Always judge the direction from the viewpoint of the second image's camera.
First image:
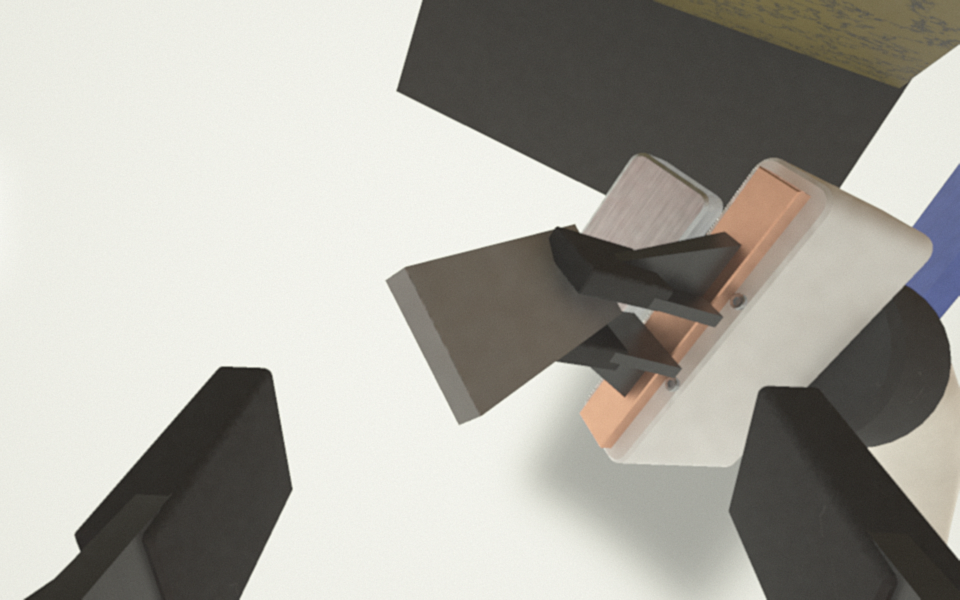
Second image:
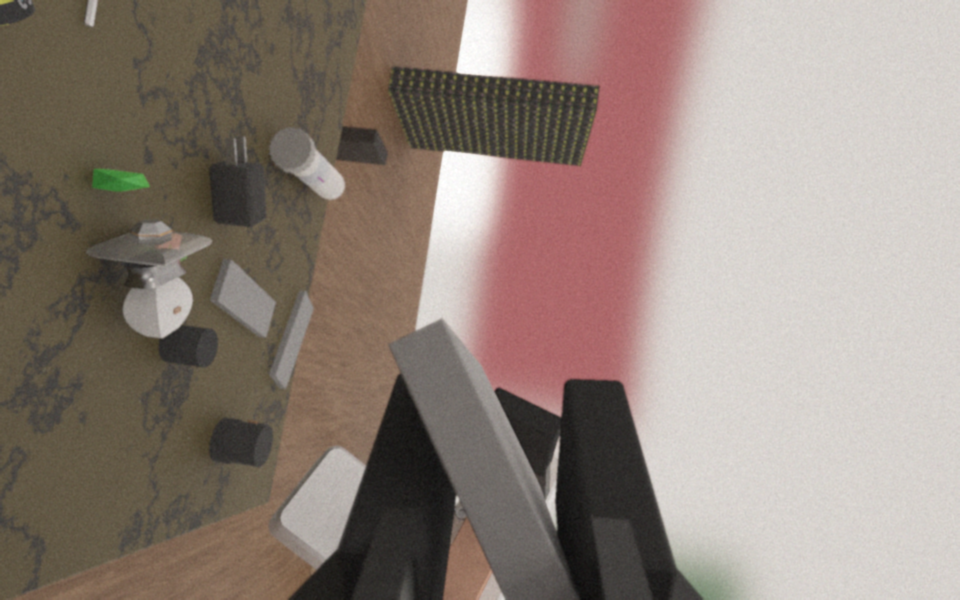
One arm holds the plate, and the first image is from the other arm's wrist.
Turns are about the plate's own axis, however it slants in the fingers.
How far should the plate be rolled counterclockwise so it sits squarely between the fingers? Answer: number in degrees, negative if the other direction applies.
-28

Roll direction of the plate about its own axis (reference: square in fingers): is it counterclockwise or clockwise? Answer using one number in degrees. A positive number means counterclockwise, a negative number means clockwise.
28
